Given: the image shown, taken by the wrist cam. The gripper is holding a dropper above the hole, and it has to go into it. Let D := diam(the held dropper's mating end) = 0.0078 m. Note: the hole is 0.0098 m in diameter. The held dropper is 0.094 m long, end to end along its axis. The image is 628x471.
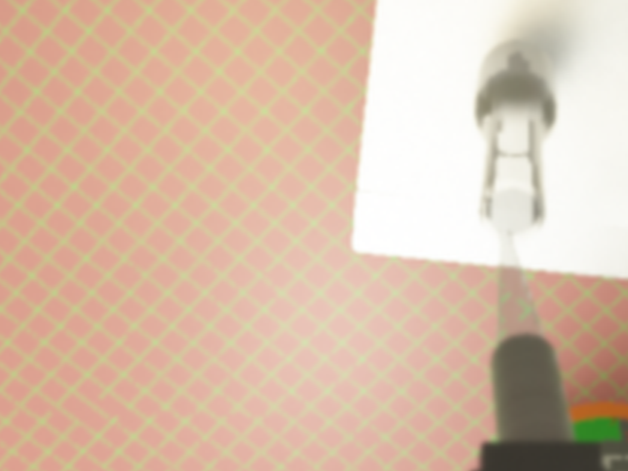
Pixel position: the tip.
(504, 229)
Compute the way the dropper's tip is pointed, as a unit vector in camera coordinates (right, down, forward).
[-0.07, -0.36, 0.93]
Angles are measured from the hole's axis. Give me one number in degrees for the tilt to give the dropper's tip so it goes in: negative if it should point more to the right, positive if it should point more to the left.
-5°
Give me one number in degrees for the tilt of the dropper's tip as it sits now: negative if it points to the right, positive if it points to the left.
+5°
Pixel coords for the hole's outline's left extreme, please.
(485, 211)
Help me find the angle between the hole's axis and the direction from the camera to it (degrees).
24
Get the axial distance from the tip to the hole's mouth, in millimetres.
2.0
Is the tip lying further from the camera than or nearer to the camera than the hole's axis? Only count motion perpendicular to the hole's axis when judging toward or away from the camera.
Further
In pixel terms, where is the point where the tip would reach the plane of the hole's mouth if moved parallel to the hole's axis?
(504, 224)
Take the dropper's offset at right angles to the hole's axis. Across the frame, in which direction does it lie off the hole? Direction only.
left
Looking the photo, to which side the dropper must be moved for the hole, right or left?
Right
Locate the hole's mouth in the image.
(512, 212)
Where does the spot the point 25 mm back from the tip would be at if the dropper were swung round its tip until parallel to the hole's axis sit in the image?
(501, 294)
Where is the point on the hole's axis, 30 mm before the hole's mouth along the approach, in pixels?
(509, 289)
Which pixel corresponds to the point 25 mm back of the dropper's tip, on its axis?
(514, 296)
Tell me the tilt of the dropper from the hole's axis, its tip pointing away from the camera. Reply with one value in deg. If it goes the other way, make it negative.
-1
